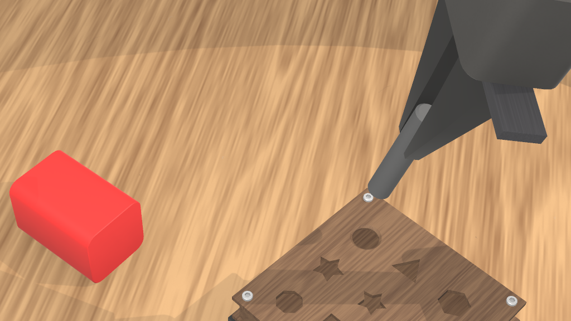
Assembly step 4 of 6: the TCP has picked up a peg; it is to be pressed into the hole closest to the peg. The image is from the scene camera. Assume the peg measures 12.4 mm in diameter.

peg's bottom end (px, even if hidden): x=378, y=190
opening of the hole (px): x=365, y=236
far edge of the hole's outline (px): x=367, y=226
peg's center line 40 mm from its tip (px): x=408, y=144
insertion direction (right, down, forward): [-0.04, 0.68, 0.73]
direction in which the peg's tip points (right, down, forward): [-0.28, 0.57, 0.77]
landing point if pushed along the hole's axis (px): x=370, y=236
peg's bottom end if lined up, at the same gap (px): x=373, y=190

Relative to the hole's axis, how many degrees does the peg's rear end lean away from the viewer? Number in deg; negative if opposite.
-4

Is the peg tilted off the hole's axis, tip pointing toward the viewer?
no

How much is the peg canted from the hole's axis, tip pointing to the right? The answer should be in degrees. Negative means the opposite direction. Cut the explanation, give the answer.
-15

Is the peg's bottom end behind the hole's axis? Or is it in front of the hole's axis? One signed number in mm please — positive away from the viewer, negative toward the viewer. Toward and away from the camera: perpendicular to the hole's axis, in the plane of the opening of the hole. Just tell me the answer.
1
